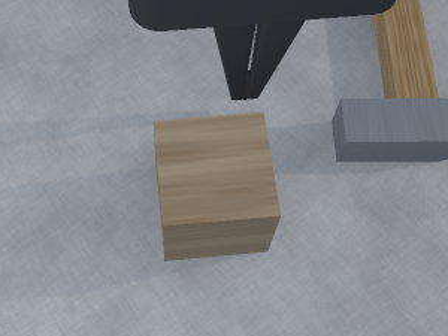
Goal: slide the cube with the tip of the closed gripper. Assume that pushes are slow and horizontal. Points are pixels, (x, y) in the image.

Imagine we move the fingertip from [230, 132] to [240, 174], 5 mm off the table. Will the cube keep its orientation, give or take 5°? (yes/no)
no

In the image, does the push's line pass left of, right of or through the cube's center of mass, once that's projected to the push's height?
Right of it

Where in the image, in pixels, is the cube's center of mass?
[212, 188]

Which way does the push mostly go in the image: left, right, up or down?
down
